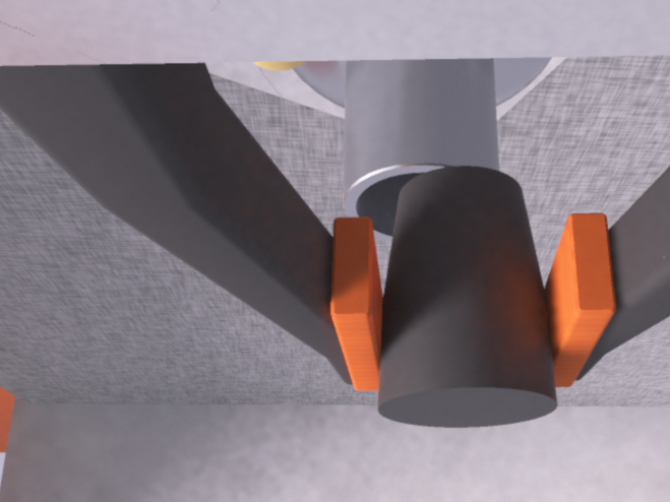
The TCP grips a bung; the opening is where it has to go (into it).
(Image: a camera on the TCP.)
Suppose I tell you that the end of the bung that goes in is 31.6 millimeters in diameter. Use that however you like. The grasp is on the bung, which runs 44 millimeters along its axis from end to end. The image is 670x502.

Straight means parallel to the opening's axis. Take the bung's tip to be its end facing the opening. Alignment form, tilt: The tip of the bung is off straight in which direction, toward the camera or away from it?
The tip is off straight by 3° toward the camera.

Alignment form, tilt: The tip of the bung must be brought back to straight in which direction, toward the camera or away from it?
The tip must be brought back 3° away from the camera.

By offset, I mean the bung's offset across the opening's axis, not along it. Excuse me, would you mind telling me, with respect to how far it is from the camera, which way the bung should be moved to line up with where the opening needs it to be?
Farther from the camera

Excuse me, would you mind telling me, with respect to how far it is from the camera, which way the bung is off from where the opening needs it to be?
Too near the camera

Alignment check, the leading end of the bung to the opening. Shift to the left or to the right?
Left

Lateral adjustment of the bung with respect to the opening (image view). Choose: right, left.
Left
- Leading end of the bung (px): (460, 198)
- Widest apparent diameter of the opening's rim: 132 px
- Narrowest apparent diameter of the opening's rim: 67 px
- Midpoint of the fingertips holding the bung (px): (462, 348)
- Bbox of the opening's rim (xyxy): [356, 172, 487, 240]
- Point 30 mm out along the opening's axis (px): (423, 323)
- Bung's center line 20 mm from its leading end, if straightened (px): (463, 288)
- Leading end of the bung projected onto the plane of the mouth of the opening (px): (458, 140)
